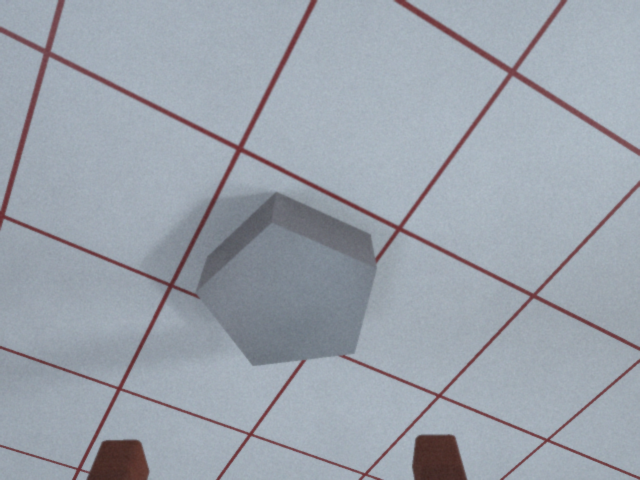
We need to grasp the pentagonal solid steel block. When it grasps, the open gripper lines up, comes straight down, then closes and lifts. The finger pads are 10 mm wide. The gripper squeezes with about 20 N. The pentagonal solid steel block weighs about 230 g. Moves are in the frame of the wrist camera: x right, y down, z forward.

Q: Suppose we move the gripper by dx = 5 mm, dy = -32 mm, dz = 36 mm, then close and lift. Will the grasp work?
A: Yes
